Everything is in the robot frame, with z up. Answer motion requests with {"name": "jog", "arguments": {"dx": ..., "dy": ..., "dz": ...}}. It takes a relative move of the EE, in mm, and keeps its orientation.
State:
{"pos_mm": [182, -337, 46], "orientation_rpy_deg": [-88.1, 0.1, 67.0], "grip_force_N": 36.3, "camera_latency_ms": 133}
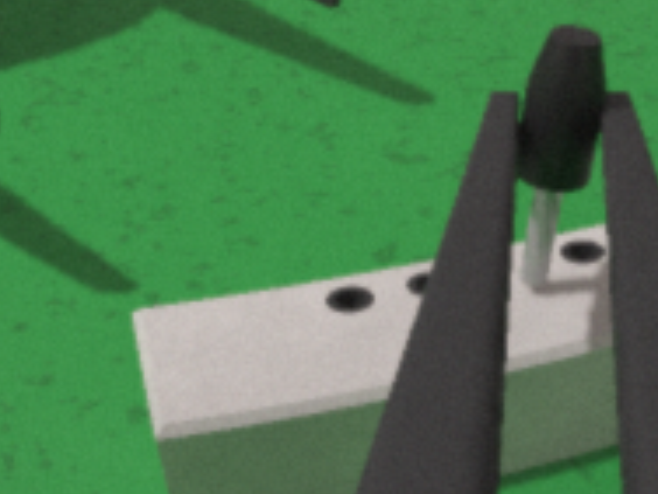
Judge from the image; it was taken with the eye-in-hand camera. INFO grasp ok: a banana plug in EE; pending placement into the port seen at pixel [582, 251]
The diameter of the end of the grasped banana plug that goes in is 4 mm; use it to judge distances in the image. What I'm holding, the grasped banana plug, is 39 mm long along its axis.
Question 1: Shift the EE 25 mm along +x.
{"name": "jog", "arguments": {"dx": 25, "dy": 0, "dz": 0}}
